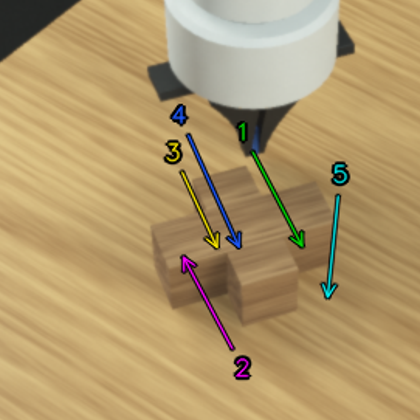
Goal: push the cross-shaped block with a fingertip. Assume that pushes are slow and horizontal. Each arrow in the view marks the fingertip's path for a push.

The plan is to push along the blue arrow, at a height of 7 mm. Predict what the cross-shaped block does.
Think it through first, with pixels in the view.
The push goes from (188, 135) to (238, 246).
In the view, it goes mostly down.
The center of mass is at (244, 244). Projected to the push's height, it's at (244, 254).
The push's line passes through the center of mass.
Pushing down, through the center of mass, slides it with almost no turn.
Answer: It slides along with almost no turn.
